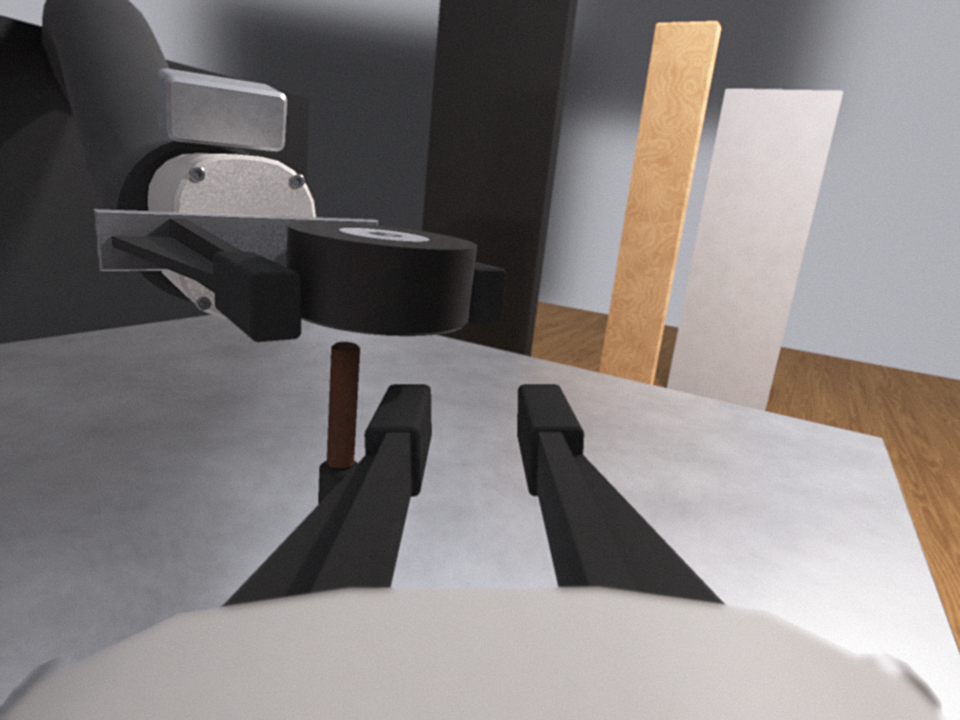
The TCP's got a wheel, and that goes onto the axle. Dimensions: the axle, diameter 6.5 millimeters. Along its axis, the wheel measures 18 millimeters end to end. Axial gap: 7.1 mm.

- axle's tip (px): (346,344)
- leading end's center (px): (378,312)
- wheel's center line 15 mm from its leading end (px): (383,247)
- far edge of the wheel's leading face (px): (377,295)
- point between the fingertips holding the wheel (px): (394,301)
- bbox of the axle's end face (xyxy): [334, 341, 357, 347]
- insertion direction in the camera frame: [-0.10, 0.96, 0.26]
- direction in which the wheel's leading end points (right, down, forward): [-0.12, 0.95, 0.28]
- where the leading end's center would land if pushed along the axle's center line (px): (376,342)
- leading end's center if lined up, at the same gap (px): (347,313)
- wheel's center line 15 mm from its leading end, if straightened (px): (382,247)
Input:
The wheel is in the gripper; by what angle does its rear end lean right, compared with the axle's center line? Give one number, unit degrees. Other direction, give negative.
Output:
1
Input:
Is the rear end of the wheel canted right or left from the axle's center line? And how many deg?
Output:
right, 1°
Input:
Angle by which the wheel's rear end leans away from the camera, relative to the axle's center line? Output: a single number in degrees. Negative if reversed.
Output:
-1
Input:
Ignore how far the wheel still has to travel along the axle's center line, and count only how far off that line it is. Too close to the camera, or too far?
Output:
Too far.
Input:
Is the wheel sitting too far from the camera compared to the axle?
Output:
Yes
